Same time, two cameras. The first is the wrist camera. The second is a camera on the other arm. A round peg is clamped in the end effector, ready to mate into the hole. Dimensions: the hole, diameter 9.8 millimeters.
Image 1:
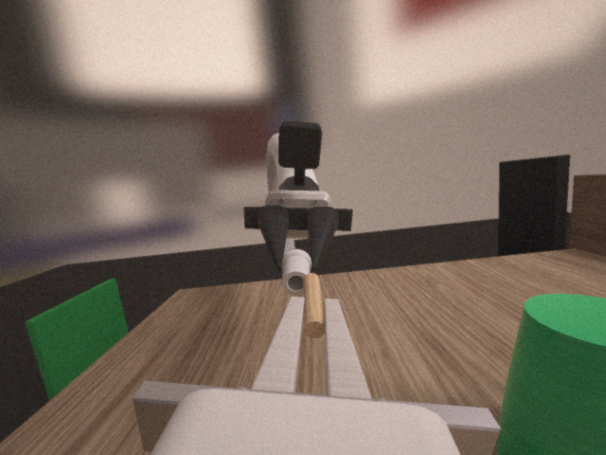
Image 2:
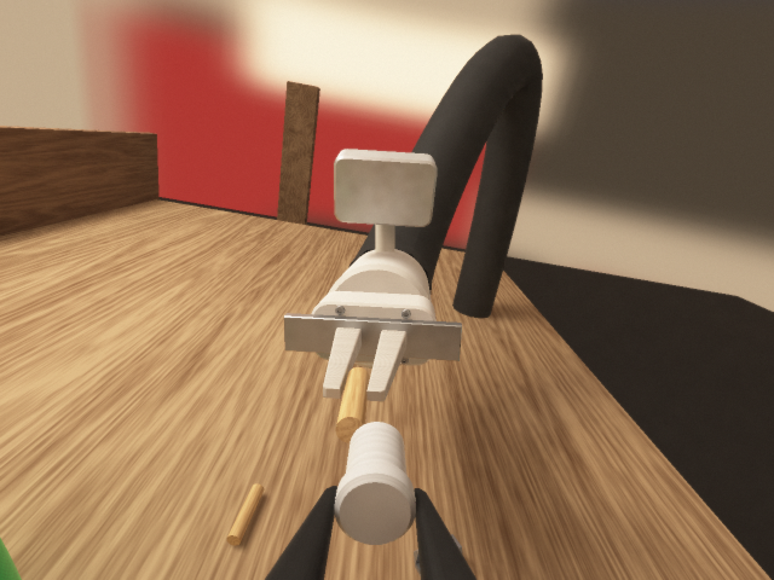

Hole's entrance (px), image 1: (296, 283)
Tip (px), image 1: (311, 280)
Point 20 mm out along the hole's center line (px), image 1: (295, 304)
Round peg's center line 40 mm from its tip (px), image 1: (314, 329)
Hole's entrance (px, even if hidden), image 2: (377, 446)
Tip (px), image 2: (350, 430)
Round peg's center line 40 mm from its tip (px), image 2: (358, 377)
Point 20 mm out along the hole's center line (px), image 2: (378, 413)
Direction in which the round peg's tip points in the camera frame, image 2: [0.01, 0.19, -0.98]
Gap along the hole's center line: 2 mm
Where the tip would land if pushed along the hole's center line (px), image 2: (349, 433)
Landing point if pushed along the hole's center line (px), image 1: (311, 278)
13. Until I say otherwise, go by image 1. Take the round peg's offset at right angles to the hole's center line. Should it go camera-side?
No.
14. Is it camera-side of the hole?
Yes.
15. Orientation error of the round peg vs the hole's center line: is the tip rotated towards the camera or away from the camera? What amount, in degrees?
0 degrees
